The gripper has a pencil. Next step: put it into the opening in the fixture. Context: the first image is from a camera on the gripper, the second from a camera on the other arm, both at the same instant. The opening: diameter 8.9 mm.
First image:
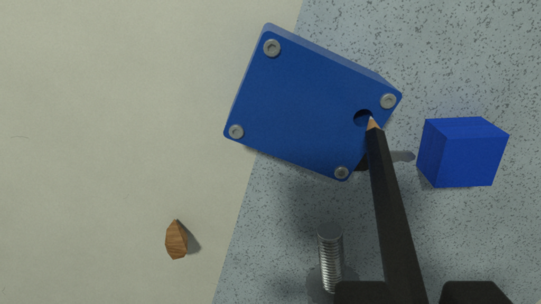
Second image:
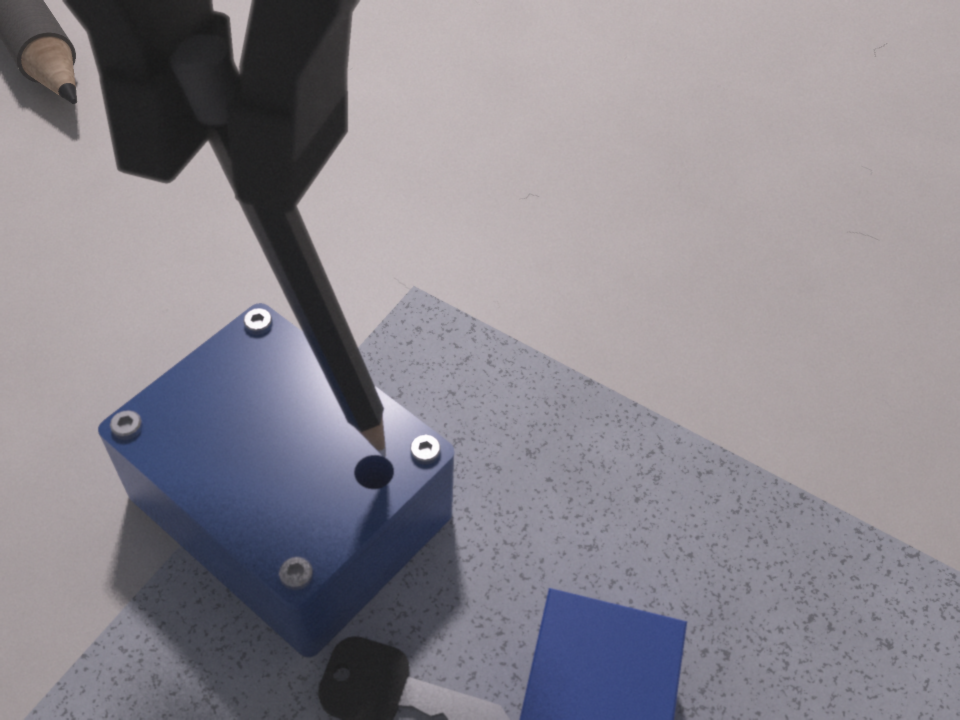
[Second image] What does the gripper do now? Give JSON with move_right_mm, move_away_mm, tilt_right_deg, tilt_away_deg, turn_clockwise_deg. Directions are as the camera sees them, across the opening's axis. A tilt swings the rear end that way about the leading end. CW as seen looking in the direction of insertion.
{"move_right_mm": -2.6, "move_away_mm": -1.4, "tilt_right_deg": 11, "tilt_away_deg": -1, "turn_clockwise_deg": 0}
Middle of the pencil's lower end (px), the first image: x=370, y=117
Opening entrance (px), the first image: x=363, y=118
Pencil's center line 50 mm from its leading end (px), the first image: x=385, y=190
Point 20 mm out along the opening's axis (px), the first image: x=376, y=137
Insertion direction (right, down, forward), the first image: [0.00, -0.48, 0.88]
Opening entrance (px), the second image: x=374, y=471
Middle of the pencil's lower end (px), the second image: x=384, y=455
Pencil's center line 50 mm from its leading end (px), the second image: x=321, y=319
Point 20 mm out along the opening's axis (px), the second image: x=369, y=423
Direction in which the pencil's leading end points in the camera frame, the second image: [0.16, 0.57, 0.81]
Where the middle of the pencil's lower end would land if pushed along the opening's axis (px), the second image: x=385, y=465
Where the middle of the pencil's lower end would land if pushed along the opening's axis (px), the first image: x=367, y=113
